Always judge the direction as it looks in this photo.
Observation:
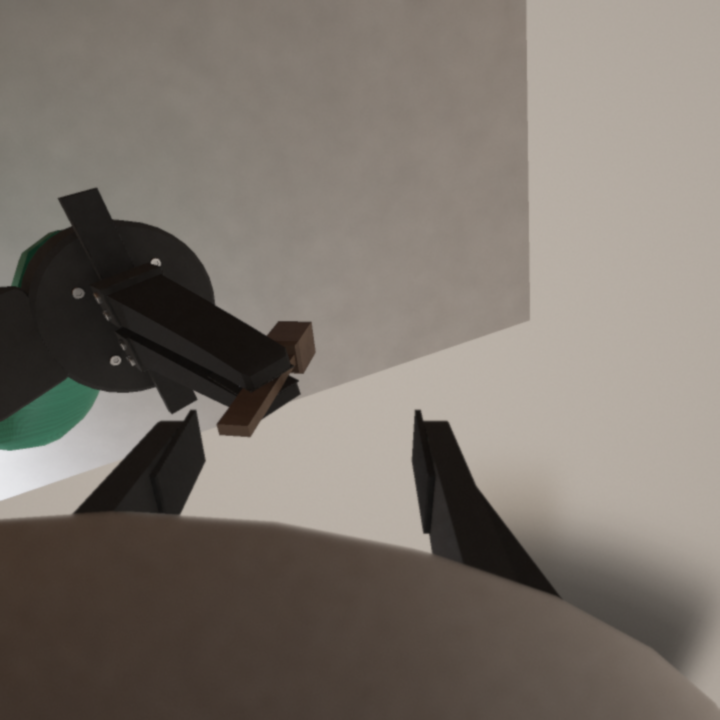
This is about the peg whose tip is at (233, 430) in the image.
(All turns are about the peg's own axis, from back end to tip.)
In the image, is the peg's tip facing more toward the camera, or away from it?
Toward
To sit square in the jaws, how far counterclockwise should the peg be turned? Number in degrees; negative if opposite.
8
